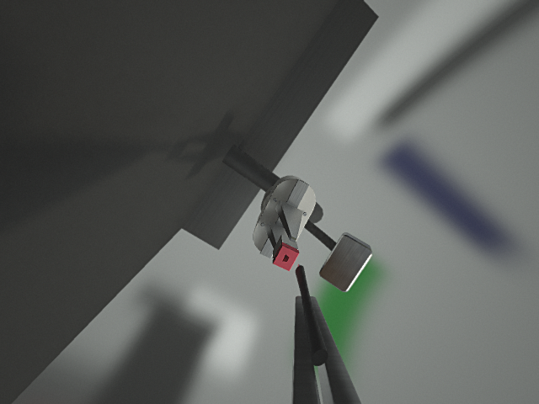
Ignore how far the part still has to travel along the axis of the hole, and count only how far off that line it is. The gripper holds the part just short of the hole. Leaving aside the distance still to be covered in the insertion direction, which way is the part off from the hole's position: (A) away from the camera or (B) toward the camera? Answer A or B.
A

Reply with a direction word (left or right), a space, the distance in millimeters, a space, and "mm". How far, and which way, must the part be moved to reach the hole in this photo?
left 7.8 mm
